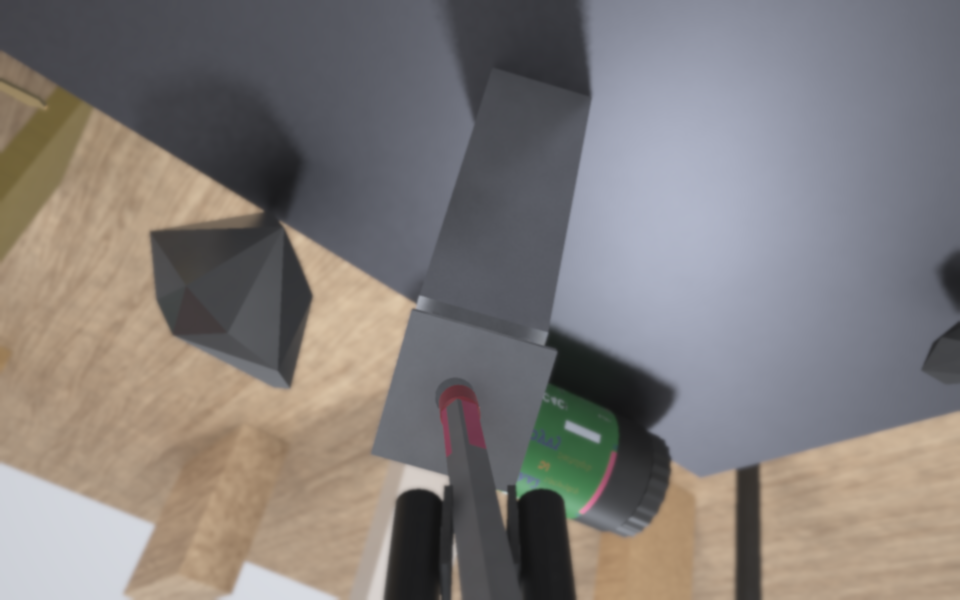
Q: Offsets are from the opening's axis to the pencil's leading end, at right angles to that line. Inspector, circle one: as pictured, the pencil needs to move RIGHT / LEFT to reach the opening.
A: Left

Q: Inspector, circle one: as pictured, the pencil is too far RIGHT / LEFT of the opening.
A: Right

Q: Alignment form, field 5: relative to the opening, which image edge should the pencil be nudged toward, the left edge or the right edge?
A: Left edge

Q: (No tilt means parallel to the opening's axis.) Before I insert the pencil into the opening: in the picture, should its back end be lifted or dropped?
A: Lifted

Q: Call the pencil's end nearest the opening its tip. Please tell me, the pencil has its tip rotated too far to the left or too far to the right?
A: Too far to the left.

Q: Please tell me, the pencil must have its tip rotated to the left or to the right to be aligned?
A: To the right.

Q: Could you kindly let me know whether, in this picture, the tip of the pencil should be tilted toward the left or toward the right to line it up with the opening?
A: The tip should be tilted toward the right.
